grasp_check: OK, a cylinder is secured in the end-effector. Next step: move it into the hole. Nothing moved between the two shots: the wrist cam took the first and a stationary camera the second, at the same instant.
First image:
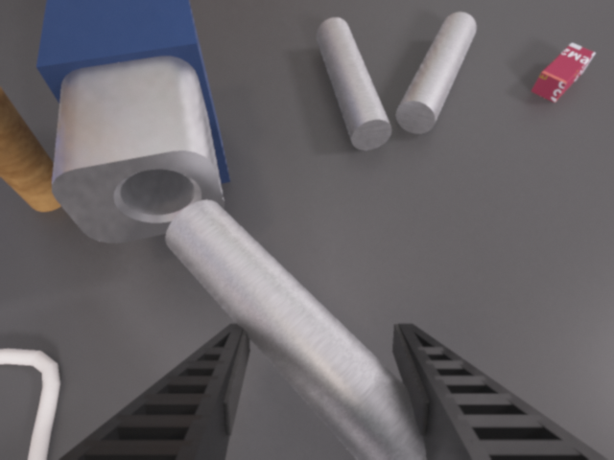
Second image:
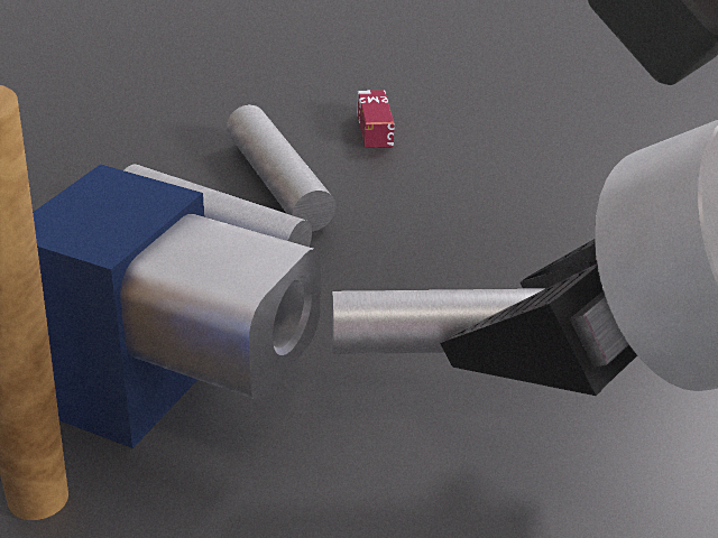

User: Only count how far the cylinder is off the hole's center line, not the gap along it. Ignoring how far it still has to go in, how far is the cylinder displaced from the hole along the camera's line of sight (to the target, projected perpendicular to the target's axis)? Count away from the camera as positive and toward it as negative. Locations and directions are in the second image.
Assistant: +11.0 mm

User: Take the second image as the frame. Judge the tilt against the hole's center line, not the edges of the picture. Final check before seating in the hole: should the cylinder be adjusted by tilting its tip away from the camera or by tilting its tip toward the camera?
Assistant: It should be adjusted by tilting its tip 23° away from the camera.

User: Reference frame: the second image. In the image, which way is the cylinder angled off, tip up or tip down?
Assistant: Tip down

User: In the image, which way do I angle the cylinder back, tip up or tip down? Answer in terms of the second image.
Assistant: Tip up

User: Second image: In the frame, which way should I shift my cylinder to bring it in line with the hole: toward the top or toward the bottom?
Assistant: bottom
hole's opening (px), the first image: (159, 198)
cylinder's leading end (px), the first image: (194, 226)
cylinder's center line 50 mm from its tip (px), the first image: (292, 328)
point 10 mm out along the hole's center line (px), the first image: (161, 221)
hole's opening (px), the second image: (292, 315)
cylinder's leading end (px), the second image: (332, 322)
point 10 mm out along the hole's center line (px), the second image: (318, 323)
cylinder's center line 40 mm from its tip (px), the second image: (446, 321)
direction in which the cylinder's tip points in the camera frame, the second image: [-1.00, 0.01, -0.05]
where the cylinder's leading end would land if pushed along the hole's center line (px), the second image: (305, 314)
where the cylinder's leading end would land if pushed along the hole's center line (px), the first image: (191, 202)
